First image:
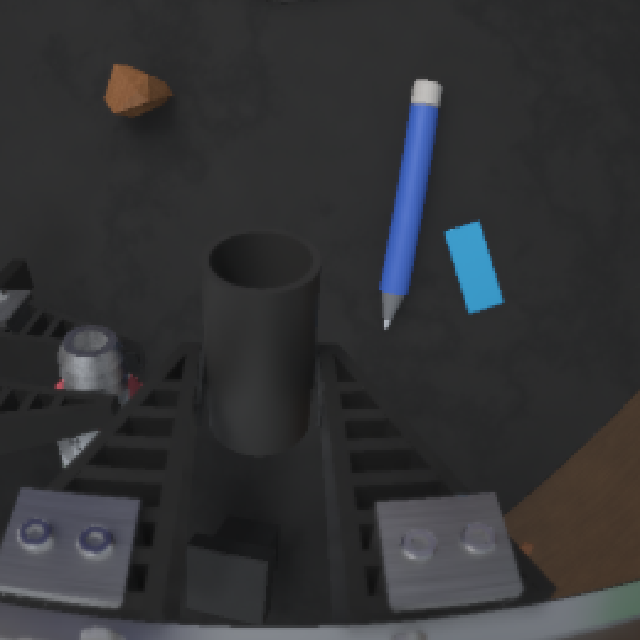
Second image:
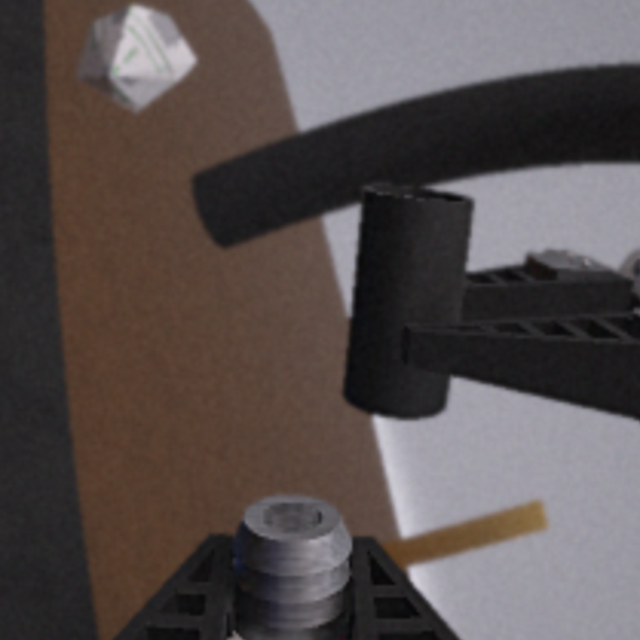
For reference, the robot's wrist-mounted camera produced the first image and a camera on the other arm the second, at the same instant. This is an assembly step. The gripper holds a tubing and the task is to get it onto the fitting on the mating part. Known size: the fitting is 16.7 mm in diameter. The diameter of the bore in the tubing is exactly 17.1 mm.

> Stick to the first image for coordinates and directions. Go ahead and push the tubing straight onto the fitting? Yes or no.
No. Tilt the tubing's back end 2° right and 3° to the far side, pivoting on its leading end. Move the tubing 35.8 mm left and 30.9 mm to the far side. Then guide it straight on.
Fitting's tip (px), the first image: (89, 340)
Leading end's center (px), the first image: (259, 419)
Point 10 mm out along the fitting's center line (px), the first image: (85, 306)
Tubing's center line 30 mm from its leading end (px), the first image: (260, 301)
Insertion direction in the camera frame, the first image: [-0.02, 0.93, 0.38]
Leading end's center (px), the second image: (394, 399)
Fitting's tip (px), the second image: (291, 517)
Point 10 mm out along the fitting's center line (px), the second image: (293, 450)
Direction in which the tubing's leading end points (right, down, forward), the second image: [-0.07, 0.96, 0.28]
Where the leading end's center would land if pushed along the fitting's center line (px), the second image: (394, 403)
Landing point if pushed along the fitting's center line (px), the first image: (259, 422)
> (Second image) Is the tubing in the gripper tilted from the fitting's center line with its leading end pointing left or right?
Left
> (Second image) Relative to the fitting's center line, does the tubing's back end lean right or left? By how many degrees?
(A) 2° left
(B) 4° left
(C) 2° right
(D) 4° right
D
